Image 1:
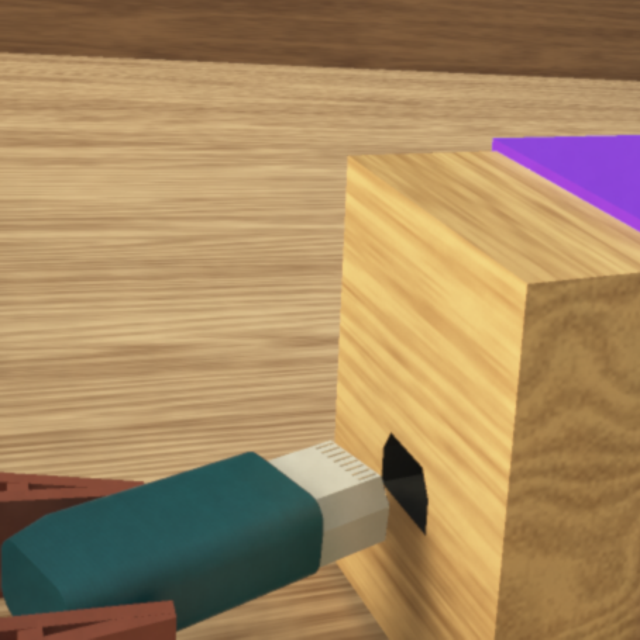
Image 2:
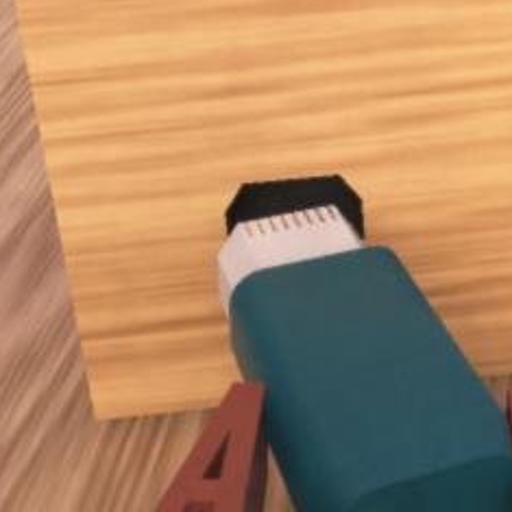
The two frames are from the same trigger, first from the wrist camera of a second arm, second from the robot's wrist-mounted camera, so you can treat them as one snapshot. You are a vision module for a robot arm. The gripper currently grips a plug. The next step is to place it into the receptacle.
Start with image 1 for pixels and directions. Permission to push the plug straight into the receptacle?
Not yet. Tilt the plug's tail end 8 degrees up in the image and 14 degrees farther from the camera, pivoting on its tip. Turn it 4 degrees counterclockwise, as seen from its tail end. Shift the plug 0.6 mm down in the image and 1.0 mm closer to the camera. Then push it straight in.
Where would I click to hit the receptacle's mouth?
(404, 478)
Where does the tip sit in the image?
(353, 485)
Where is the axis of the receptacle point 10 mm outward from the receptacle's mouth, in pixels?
(348, 490)
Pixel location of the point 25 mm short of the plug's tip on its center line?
(218, 534)
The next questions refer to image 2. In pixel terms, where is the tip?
(286, 247)
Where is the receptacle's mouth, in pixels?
(294, 212)
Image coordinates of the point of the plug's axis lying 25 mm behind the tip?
(343, 355)
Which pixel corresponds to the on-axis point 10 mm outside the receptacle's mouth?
(295, 252)
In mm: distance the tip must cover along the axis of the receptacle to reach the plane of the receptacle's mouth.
8.7 mm
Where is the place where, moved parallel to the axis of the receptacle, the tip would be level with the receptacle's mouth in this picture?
(286, 213)
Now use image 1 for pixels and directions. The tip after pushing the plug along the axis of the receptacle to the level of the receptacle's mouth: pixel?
(401, 475)
